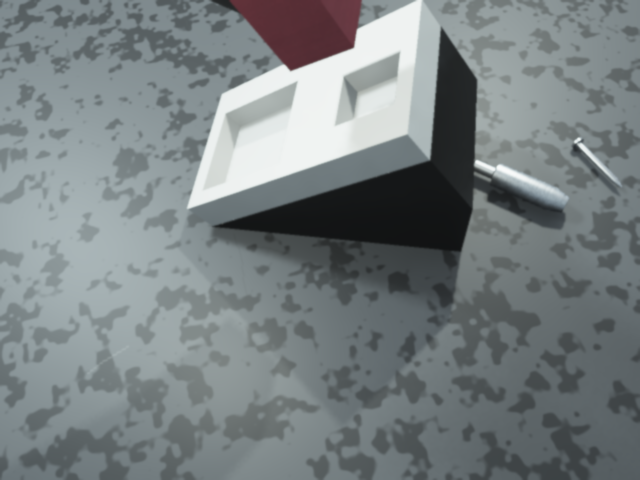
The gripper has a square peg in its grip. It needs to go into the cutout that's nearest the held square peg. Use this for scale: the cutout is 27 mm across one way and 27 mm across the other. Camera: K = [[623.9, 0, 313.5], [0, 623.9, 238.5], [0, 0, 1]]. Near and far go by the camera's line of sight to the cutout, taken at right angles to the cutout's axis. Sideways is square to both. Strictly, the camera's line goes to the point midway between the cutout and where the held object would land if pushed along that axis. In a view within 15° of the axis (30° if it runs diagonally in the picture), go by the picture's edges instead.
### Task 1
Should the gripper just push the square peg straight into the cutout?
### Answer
Not yet. Swing the square peg's tail end 3° to the left and 4° away from the viewer, pivoting on its tip. Move the square peg 2 mm to the left and 2 mm away from the viewer. Then push it straight in.
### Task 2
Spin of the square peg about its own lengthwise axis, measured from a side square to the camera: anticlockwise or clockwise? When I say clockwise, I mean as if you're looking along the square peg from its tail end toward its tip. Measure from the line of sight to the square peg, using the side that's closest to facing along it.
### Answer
Clockwise
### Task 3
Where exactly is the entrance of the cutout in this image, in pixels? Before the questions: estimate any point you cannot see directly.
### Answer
(366, 88)
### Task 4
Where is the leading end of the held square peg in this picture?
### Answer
(326, 33)
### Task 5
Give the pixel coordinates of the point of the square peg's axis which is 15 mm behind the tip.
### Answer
(303, 1)
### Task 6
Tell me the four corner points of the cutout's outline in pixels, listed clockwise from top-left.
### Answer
(342, 75), (400, 50), (393, 103), (333, 126)
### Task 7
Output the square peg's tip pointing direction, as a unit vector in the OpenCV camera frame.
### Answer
[0.54, 0.47, 0.70]
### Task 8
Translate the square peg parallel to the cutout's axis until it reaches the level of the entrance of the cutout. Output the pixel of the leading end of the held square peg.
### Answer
(373, 87)
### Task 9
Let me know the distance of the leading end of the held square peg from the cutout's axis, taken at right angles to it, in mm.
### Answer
3 mm
